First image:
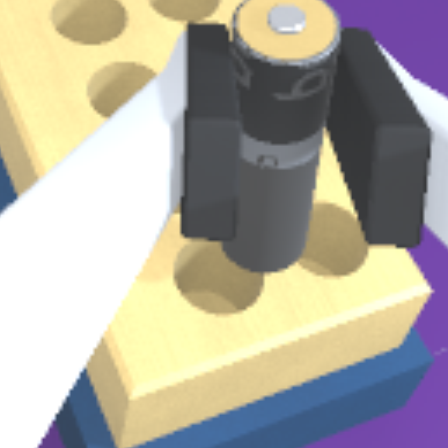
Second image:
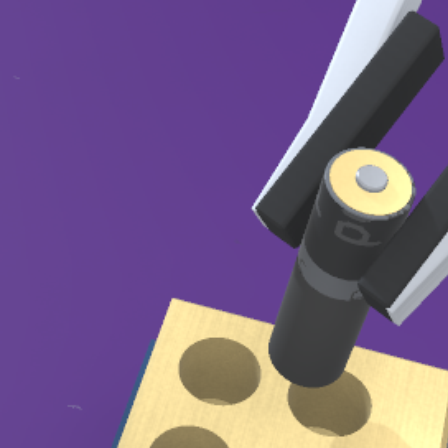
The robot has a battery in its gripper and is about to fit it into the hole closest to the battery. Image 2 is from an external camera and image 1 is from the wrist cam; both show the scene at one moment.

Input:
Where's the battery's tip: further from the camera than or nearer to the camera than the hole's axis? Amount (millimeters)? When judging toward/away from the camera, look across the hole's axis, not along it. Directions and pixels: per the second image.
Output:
Further, 1.3 mm
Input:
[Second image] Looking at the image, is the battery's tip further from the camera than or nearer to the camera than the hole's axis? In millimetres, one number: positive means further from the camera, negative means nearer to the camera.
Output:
1.3
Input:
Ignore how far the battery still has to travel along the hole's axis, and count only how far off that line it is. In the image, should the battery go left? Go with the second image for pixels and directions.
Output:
No
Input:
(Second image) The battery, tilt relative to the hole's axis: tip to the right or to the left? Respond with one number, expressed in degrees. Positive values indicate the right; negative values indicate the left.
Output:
-5.3
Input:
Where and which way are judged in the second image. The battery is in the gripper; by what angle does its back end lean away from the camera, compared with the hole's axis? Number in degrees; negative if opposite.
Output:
-4.0
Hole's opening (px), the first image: x=218, y=273
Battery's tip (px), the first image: x=262, y=236
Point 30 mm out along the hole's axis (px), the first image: x=248, y=171
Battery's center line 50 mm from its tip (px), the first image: x=286, y=23
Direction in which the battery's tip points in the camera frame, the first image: [-0.01, 0.69, 0.72]
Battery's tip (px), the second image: x=306, y=354
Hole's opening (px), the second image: x=329, y=400
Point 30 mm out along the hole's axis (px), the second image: x=352, y=296
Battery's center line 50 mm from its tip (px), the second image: x=370, y=181
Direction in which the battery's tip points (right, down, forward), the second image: [-0.10, 0.68, 0.73]
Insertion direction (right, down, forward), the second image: [-0.03, 0.75, 0.66]
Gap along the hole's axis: 10.2 mm
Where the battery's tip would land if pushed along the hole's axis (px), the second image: x=300, y=387
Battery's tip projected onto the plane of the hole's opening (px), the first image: x=251, y=268
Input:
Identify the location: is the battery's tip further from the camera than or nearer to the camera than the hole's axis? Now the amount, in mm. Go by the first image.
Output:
Further, 2.9 mm
